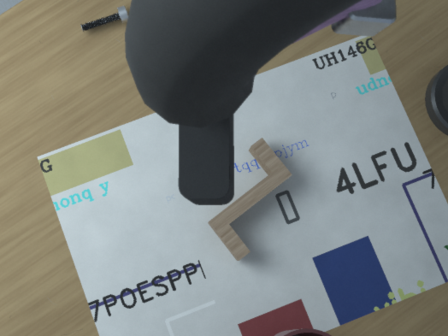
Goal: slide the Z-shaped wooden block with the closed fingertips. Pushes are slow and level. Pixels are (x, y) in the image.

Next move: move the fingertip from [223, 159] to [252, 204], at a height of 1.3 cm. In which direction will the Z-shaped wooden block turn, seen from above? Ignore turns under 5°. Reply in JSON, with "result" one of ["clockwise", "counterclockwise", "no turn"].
{"result": "no turn"}
